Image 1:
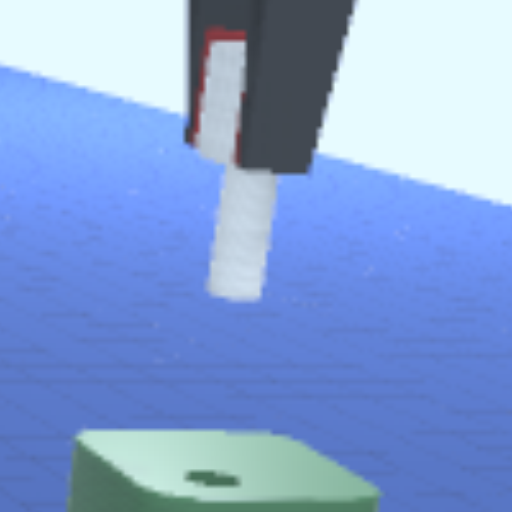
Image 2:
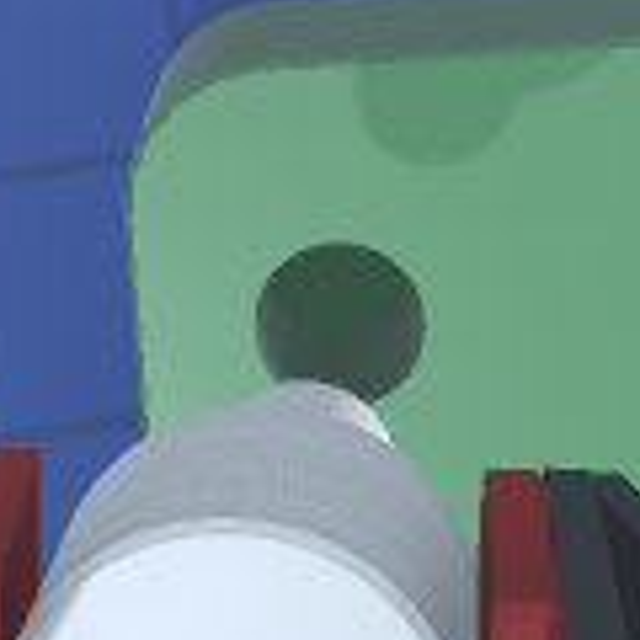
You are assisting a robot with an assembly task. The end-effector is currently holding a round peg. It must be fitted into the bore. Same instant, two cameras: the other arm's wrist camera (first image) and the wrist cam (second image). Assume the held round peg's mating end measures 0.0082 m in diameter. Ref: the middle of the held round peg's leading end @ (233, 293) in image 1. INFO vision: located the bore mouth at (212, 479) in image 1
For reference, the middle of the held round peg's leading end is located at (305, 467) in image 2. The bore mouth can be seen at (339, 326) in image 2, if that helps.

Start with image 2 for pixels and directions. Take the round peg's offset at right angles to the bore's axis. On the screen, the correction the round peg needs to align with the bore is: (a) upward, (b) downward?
(b) downward
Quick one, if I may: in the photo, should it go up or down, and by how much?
Down, 1.0 mm
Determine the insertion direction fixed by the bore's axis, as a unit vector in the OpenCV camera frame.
[0.03, -0.32, 0.95]
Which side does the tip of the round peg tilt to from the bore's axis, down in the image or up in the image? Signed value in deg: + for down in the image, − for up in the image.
0
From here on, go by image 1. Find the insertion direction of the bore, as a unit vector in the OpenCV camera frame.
[-0.09, 0.93, 0.36]
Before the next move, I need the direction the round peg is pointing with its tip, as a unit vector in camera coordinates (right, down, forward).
[-0.11, 0.91, 0.41]
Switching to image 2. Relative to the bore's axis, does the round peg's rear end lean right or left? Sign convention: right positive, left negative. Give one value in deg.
-3
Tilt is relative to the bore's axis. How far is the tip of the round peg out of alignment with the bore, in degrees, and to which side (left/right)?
3 degrees, right
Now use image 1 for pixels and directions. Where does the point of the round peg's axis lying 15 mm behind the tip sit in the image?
(248, 194)
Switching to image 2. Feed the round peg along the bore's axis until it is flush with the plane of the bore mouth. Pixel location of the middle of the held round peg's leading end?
(318, 307)
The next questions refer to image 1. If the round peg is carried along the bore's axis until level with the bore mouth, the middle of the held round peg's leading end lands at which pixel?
(209, 480)
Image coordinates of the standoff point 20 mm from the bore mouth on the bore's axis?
(229, 354)
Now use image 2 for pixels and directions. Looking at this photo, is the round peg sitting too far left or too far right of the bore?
It's sitting too far left.
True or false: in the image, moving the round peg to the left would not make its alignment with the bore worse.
False
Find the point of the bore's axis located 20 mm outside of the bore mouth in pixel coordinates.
(333, 430)
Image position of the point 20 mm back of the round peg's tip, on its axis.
(267, 607)
